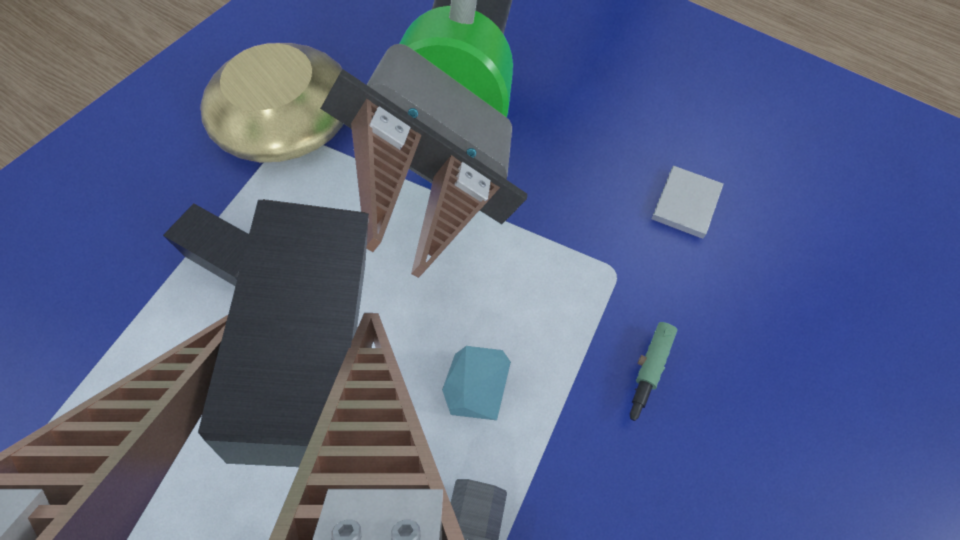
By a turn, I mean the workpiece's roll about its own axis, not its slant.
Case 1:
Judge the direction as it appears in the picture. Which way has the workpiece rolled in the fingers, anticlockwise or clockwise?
Clockwise
